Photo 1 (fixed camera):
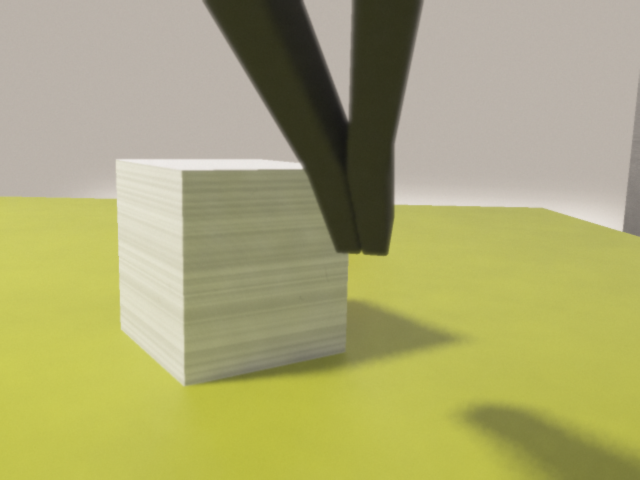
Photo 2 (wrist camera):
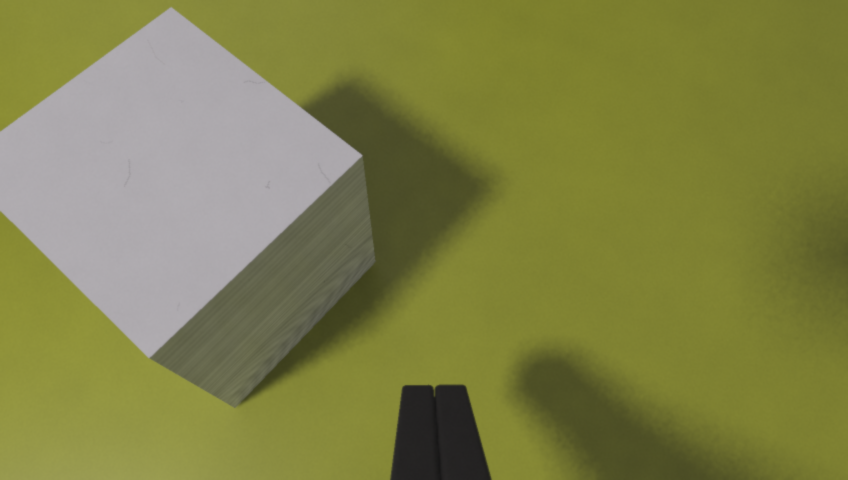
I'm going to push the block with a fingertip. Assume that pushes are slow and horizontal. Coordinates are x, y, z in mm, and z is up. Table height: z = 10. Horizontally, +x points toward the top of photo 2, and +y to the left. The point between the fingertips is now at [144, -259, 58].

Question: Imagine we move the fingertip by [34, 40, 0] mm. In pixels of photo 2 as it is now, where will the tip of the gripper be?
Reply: [248, 247]

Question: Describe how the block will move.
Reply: It slides along with almost no turn.
